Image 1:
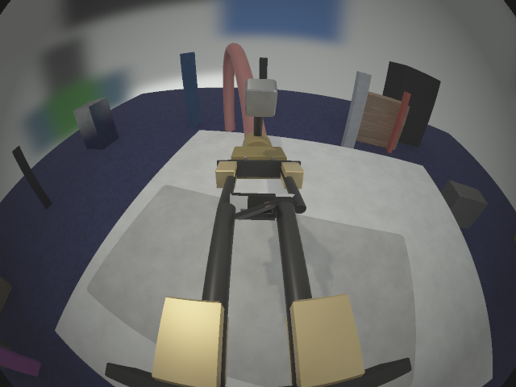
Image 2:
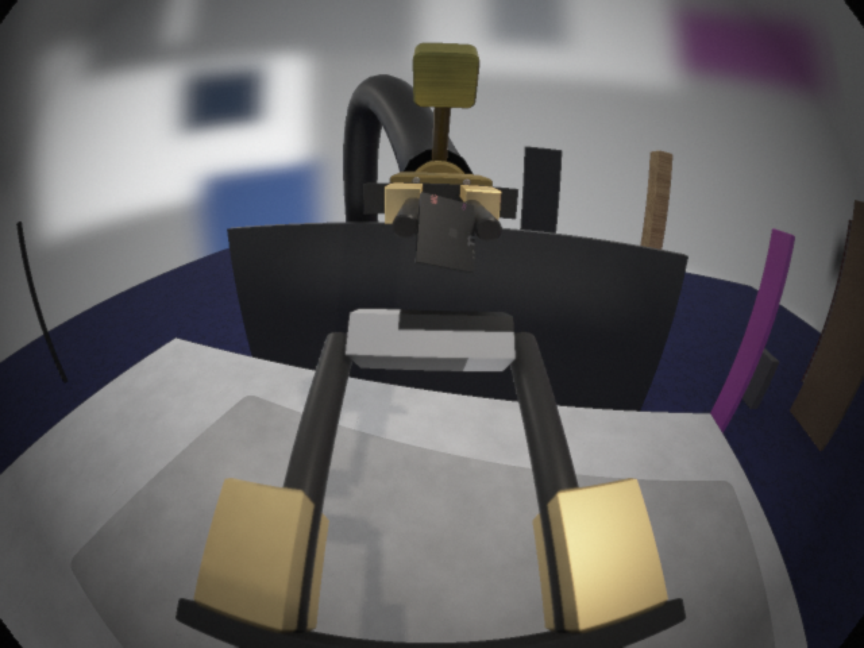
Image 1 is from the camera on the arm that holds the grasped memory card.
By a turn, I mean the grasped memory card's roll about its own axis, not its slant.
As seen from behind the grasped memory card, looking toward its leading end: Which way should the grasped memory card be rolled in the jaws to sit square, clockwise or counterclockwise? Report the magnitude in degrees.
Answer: clockwise, 18.9°

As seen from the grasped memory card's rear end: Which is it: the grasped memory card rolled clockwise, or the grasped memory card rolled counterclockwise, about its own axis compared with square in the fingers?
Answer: counterclockwise

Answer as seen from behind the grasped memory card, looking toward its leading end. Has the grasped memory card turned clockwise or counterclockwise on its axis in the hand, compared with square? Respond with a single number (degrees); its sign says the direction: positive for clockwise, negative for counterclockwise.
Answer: -18.9

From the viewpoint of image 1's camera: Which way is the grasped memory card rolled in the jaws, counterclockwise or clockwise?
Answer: counterclockwise
